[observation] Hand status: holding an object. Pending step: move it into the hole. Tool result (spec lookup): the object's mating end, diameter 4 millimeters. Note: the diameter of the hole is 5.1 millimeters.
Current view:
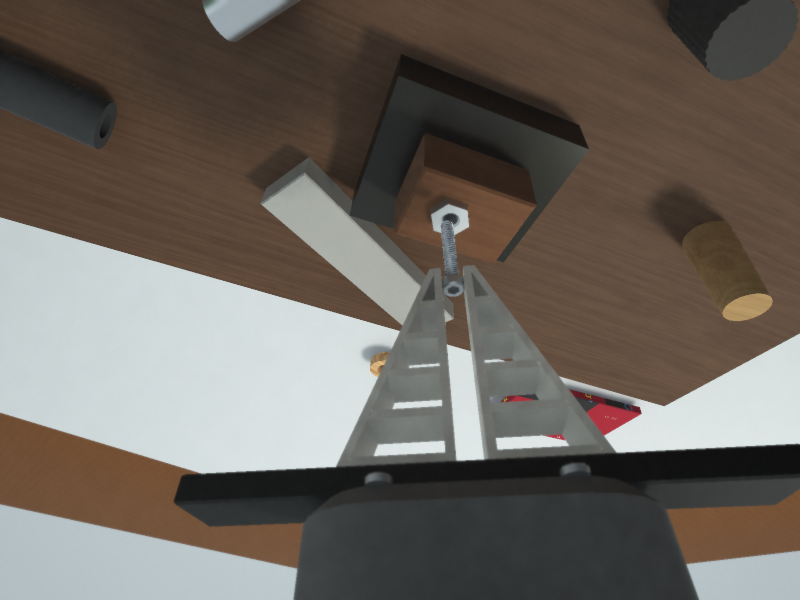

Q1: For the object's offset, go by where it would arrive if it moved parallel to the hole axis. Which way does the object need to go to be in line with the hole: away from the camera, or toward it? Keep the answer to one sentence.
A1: It needs to go away from the camera.
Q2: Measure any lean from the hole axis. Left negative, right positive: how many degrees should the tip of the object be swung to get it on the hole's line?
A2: 3°
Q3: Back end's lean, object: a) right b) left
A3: a
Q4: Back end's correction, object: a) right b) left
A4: b
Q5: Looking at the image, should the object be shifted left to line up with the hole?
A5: No
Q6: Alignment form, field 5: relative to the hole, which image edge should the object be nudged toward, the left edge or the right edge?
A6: Right edge
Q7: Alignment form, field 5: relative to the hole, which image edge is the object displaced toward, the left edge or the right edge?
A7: Left edge
